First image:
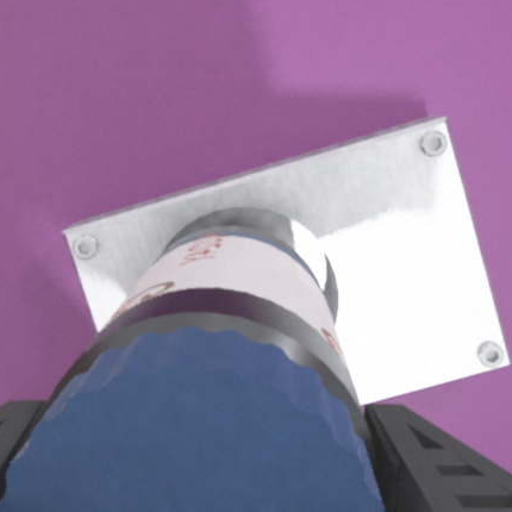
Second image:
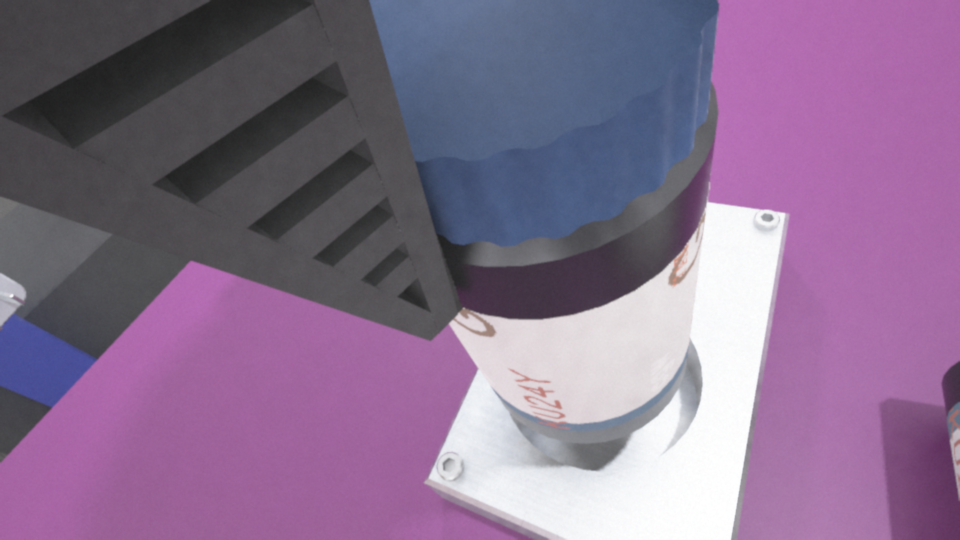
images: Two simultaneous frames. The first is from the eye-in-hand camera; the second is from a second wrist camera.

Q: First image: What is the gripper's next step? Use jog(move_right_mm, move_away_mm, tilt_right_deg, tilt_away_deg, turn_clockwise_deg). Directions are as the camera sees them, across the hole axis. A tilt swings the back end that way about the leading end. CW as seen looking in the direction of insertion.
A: jog(2.9, 0.8, 2, 0, 0)
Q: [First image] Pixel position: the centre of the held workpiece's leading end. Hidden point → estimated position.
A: [231, 318]
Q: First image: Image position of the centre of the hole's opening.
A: [243, 301]
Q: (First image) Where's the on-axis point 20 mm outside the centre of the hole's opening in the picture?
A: [243, 327]
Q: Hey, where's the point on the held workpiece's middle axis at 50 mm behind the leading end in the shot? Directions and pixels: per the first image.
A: [212, 422]
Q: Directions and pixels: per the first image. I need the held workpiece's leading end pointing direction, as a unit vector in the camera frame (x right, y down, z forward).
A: [0.07, -0.11, 0.99]
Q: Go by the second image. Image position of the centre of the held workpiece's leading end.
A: [582, 346]
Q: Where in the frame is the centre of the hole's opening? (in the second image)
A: [597, 369]
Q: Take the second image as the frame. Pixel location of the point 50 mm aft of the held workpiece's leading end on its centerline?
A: [546, 201]
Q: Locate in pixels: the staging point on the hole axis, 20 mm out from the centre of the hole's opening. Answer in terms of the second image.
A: [591, 331]
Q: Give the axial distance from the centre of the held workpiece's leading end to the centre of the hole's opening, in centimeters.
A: 1.6 cm
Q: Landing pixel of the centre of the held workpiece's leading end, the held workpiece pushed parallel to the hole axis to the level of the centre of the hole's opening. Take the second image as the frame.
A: [587, 376]
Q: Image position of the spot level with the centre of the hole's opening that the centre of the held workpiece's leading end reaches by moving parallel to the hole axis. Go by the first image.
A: [232, 298]
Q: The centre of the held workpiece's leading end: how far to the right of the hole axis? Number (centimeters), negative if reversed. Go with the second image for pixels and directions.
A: -0.3
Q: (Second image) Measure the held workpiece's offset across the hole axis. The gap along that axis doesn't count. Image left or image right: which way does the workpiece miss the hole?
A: Image left
